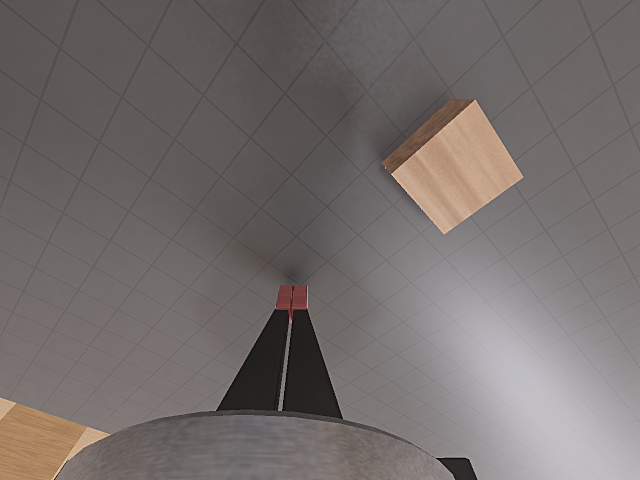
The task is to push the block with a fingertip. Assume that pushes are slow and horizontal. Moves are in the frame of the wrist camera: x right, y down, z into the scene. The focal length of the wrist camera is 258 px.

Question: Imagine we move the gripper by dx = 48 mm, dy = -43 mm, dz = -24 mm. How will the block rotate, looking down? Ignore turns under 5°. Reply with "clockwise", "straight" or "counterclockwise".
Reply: straight
